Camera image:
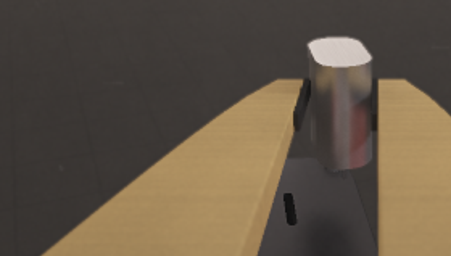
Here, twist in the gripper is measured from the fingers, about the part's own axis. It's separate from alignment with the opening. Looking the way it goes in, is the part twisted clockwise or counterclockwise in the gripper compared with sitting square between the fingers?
It's twisted counterclockwise in the gripper.
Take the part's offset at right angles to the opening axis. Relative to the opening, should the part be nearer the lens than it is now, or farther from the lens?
Nearer
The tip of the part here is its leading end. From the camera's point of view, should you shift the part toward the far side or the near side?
The near side
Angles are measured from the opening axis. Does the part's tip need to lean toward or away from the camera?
It needs to lean away from the camera.
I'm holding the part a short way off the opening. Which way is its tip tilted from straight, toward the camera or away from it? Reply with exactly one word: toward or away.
toward
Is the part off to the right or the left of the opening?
It's off to the right.
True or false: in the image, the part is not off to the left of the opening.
True
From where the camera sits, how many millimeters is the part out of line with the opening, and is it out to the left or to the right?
12.6 mm, to the right
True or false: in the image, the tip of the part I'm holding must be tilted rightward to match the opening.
False
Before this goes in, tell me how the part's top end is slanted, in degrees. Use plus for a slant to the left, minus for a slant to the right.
+6.2°
